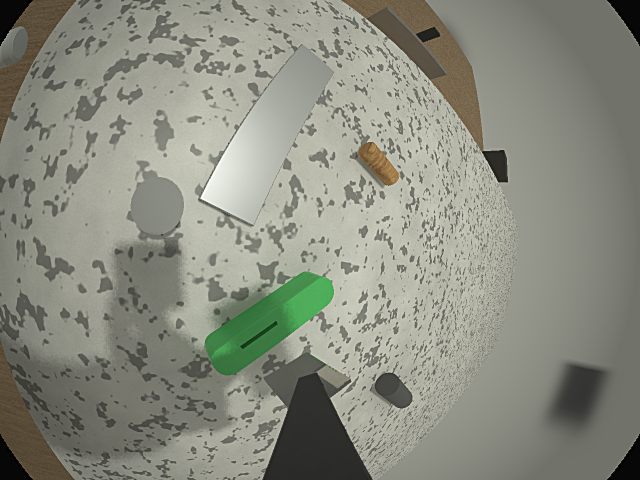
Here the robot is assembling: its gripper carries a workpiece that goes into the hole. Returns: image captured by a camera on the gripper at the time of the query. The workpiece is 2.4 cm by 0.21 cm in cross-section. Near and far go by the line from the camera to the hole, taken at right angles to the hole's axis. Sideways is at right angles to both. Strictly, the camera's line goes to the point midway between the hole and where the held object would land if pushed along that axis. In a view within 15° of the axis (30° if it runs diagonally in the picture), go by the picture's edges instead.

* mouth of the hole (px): (259, 335)
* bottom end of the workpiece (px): (286, 366)
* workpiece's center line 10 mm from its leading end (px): (296, 375)
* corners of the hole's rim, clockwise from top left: (239, 346), (276, 320), (278, 324), (242, 349)
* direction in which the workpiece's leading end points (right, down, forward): [-0.54, 0.07, 0.84]
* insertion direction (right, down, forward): [-0.60, -0.10, 0.79]
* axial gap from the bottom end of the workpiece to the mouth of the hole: 27 mm
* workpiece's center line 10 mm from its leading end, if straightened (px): (298, 377)
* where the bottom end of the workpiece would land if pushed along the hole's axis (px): (261, 340)
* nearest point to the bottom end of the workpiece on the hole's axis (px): (283, 360)
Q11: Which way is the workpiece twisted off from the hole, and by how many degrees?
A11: Clockwise, 9°
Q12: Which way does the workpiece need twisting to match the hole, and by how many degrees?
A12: Counterclockwise, 9°
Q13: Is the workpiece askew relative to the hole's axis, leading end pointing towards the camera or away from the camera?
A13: away
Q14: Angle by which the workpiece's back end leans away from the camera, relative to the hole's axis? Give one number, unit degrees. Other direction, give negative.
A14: -10
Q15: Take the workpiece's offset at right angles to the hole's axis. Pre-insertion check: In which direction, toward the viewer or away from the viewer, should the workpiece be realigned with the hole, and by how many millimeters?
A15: Toward the viewer, 4 mm
